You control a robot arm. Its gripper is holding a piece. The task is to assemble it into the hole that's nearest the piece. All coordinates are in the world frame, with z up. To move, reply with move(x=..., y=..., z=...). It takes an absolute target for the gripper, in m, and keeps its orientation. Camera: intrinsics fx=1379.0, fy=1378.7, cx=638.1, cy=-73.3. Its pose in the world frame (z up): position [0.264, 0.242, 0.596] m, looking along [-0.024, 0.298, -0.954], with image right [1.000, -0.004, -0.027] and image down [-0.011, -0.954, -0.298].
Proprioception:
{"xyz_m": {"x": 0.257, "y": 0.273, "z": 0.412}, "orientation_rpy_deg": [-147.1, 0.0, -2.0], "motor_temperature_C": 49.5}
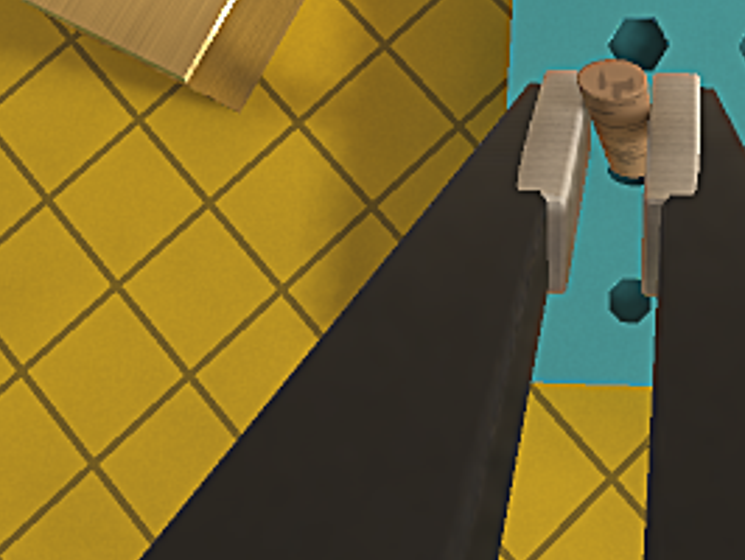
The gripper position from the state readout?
{"x": 0.257, "y": 0.273, "z": 0.412}
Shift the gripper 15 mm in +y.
move(x=0.257, y=0.288, z=0.412)
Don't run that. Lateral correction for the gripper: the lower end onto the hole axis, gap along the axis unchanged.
move(x=0.257, y=0.273, z=0.412)
